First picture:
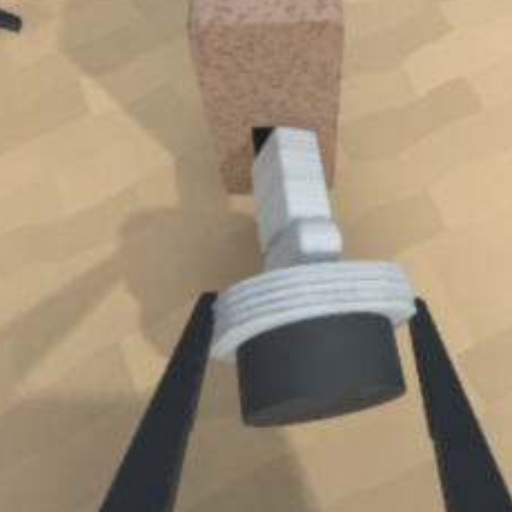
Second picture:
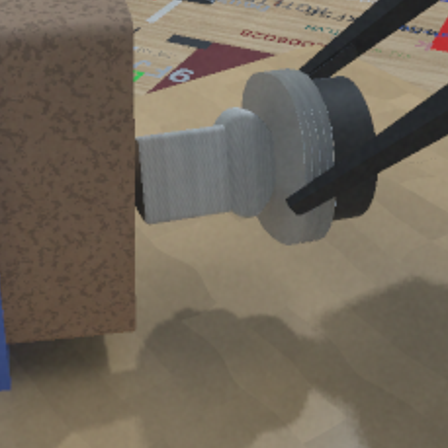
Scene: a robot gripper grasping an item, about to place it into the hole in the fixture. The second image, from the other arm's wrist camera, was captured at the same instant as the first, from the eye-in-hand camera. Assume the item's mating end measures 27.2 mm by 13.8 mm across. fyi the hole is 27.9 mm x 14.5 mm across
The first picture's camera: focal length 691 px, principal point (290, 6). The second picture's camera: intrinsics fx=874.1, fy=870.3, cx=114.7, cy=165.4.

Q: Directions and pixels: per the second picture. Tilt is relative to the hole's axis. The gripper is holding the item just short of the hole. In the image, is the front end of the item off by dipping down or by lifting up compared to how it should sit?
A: down
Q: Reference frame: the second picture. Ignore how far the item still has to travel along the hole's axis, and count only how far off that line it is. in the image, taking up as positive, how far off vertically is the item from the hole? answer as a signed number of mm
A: +6.8 mm
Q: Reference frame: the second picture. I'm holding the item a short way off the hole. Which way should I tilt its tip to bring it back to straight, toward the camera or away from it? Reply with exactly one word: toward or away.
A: away
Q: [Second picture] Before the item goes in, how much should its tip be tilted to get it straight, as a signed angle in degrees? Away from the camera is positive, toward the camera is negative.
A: +6°
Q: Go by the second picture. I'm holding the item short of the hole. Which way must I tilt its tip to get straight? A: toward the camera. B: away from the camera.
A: B
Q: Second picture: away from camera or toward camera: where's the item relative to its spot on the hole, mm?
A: toward camera, 1.9 mm
